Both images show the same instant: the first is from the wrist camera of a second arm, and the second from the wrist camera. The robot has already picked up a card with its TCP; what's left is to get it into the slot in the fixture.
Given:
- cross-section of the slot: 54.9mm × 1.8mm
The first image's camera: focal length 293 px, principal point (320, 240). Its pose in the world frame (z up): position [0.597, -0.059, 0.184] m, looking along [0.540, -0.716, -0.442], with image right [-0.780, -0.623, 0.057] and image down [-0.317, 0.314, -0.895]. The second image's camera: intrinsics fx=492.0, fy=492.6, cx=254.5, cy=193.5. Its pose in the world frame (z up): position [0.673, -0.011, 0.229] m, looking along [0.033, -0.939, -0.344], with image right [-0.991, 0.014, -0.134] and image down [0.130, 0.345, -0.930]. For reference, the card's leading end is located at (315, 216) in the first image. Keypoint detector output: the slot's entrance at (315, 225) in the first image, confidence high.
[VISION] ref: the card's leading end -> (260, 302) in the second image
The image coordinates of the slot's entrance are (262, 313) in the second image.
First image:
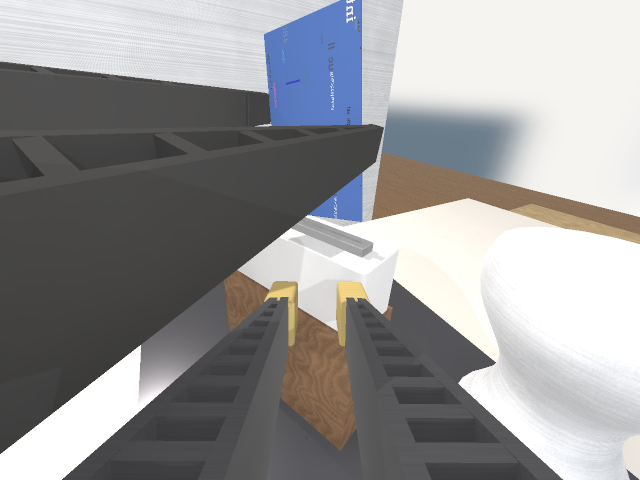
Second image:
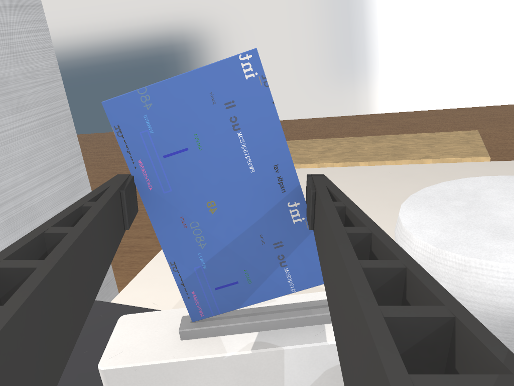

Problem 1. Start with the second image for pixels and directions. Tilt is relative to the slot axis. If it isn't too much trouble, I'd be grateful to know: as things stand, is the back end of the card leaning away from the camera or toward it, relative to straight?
Away
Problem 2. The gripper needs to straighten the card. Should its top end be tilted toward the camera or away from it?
toward
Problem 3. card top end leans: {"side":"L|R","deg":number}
{"side":"L","deg":11}
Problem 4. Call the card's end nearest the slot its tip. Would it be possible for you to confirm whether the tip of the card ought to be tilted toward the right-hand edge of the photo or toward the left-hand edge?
It ought to be tilted toward the left-hand edge.
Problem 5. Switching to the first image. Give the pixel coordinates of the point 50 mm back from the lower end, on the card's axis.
(310, 108)
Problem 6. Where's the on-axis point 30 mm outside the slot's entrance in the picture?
(319, 166)
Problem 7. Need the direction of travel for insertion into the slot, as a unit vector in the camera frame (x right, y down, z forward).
[-0.06, 0.90, 0.44]
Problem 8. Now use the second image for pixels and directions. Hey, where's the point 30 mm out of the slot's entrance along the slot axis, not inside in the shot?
(251, 241)
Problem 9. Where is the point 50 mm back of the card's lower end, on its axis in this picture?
(215, 177)
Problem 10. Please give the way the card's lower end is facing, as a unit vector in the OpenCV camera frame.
[0.32, 0.91, 0.26]
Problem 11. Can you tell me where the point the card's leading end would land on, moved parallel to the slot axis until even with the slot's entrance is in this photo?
(262, 314)
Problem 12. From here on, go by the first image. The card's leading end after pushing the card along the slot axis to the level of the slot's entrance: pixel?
(315, 225)
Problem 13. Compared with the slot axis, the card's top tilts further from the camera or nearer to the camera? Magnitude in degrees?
further, 10°
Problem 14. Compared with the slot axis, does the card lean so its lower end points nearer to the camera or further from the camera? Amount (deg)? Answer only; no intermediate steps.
nearer, 10°
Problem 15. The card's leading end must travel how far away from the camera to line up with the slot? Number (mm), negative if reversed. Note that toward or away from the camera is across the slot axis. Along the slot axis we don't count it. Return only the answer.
0.3
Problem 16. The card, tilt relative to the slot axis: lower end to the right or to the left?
right
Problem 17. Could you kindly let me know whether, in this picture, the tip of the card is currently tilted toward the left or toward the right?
The tip is tilted toward the right.
